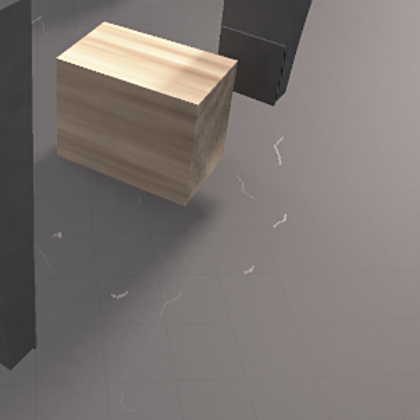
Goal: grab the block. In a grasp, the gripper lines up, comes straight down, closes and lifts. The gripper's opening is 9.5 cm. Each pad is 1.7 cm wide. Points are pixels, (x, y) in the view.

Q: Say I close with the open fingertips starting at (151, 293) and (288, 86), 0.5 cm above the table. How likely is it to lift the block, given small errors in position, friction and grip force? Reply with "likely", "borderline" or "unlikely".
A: borderline
